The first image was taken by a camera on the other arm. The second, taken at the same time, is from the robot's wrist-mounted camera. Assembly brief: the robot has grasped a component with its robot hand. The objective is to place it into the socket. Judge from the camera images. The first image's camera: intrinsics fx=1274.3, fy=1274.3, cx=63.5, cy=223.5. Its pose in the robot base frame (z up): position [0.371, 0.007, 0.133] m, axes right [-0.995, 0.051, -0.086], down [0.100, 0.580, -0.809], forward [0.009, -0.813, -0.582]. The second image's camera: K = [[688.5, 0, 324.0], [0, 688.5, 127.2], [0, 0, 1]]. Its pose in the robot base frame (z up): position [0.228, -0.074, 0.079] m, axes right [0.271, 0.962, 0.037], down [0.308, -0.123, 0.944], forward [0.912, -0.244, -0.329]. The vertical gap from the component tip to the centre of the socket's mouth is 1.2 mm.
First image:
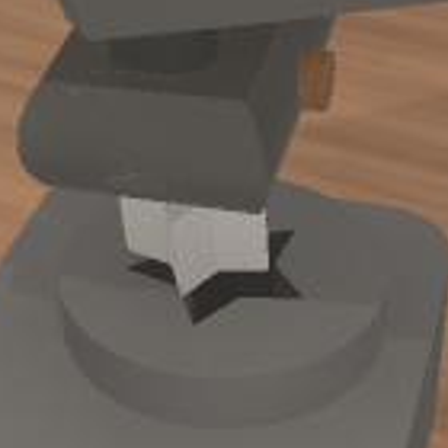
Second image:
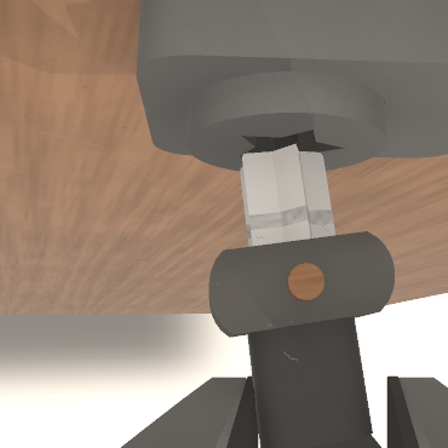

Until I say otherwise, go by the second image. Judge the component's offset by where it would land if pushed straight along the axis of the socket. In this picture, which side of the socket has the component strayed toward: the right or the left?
It has strayed toward the left.

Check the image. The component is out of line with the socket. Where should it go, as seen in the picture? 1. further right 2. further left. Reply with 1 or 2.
1

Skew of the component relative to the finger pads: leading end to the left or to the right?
Left

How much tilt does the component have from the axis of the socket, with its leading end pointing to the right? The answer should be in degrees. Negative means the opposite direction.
-7

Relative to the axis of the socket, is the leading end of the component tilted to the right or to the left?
Left

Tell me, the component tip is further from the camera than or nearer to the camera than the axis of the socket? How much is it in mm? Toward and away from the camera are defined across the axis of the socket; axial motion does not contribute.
Further, 2 mm

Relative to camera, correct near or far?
Near

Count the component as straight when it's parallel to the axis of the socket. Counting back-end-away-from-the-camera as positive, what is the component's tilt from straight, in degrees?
2 degrees

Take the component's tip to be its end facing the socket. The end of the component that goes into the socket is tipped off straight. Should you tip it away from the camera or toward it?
away
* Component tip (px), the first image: (203, 245)
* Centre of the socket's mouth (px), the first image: (221, 265)
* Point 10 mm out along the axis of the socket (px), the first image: (219, 198)
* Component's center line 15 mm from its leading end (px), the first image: (193, 151)
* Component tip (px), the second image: (277, 157)
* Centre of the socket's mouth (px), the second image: (287, 147)
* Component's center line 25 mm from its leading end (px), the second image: (294, 280)
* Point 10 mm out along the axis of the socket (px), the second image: (288, 195)
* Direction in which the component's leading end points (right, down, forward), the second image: [-0.15, -0.95, 0.29]
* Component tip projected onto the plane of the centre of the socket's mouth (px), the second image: (277, 151)
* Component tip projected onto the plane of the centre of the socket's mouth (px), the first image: (204, 253)

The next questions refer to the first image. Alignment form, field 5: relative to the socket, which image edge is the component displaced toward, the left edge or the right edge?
Left edge

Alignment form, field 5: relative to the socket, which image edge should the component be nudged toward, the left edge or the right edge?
Right edge

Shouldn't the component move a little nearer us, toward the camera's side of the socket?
Yes

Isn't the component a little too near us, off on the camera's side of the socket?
No
